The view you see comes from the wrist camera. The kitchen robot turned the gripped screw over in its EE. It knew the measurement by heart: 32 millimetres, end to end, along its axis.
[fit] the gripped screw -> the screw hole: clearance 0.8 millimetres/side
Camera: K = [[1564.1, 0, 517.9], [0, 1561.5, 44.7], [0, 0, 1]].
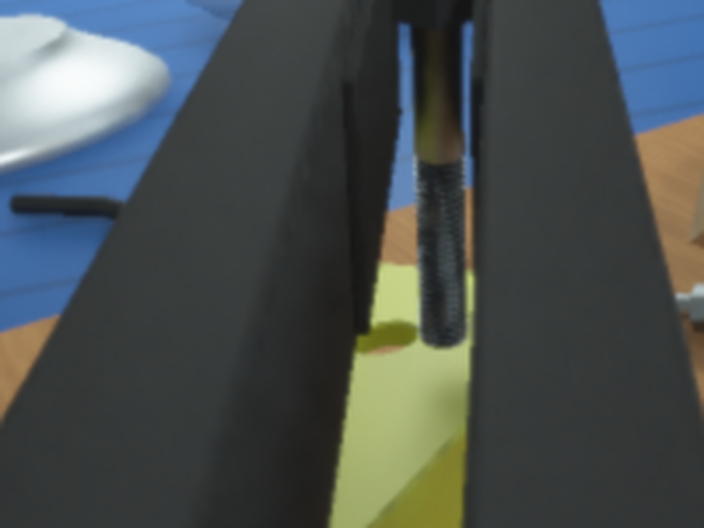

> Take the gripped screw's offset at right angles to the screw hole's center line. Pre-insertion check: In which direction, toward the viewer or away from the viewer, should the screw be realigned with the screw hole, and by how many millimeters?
Away from the viewer, 7 mm

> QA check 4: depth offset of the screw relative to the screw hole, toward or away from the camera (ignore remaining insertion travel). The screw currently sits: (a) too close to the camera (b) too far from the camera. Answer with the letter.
a

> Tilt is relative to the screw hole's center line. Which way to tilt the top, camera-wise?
Away from the camera.

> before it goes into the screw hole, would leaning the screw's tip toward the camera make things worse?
no
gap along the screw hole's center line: 2 mm
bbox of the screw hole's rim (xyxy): [352, 322, 417, 353]
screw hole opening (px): (384, 337)
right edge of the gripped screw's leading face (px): (468, 334)
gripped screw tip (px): (444, 336)
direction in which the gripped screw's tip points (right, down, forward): [0.00, 0.91, 0.42]
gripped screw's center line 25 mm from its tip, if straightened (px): (395, 39)
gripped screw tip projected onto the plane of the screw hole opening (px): (448, 363)
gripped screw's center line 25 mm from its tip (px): (437, 54)
